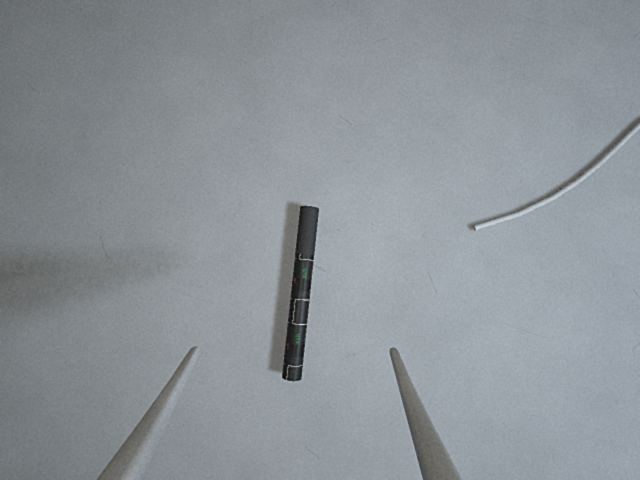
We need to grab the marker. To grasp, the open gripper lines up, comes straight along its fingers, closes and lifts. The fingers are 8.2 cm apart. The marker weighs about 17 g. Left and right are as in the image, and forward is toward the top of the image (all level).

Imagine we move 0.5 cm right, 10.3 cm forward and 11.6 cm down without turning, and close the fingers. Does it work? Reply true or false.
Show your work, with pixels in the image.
Open fingertips: [262, 187] and [361, 188]
Their height above the table: 1.5 cm
Way in: clear.
Between the pads: nothing. They close 1.1 cm to the side of it.
Answer: false

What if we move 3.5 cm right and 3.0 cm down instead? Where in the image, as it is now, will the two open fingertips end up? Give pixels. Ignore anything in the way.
[288, 335] and [444, 336]

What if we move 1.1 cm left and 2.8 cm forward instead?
[178, 282] and [364, 284]

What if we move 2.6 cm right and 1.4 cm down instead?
[265, 341] and [436, 342]

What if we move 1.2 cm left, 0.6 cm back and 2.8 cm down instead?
[196, 348] and [355, 349]

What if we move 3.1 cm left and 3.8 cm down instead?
[170, 332] and [318, 333]

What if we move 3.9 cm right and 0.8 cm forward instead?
[289, 329] and [478, 330]

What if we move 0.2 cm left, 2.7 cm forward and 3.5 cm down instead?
[221, 282] and [370, 283]

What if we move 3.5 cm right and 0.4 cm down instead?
[282, 346] and [466, 348]
